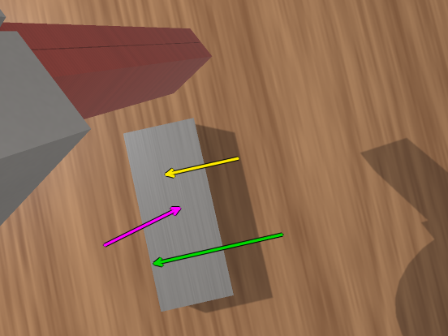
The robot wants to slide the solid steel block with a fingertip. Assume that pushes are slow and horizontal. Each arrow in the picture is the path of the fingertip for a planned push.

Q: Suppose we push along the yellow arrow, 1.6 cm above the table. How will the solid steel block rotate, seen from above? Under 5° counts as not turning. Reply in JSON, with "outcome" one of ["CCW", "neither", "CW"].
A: {"outcome": "CCW"}

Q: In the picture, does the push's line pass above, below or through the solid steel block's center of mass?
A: Above it

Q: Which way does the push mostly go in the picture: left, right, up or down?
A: left

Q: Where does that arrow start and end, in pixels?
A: From [237, 158] to [166, 174]
